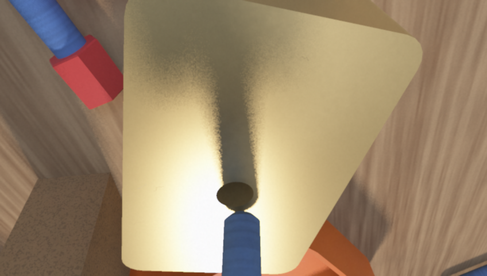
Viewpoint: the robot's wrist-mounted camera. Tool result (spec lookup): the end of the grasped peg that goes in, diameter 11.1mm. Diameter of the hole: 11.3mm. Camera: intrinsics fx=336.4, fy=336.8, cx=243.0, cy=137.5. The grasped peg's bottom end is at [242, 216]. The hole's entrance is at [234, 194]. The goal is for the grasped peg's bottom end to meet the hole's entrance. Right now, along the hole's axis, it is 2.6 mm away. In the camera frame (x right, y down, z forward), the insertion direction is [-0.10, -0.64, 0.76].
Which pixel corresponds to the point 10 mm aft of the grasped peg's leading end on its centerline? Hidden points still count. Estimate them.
[241, 248]
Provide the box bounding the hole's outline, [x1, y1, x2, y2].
[216, 181, 253, 206]
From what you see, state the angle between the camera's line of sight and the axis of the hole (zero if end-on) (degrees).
50
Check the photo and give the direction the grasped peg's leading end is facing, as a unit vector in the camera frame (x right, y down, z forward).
[0.01, -0.78, 0.63]
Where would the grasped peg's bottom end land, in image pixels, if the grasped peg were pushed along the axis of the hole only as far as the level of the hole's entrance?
[241, 209]
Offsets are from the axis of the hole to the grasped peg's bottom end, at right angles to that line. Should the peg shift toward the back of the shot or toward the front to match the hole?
Toward the front
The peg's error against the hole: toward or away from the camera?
Away
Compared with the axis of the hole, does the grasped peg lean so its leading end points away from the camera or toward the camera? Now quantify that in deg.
11° toward
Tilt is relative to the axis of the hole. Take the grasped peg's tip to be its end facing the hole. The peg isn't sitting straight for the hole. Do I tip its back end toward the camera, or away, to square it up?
Toward
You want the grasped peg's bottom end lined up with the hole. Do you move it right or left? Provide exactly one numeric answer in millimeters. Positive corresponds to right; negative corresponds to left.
-1.4
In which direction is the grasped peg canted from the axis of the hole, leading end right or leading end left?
right
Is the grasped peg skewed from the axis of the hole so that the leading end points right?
yes
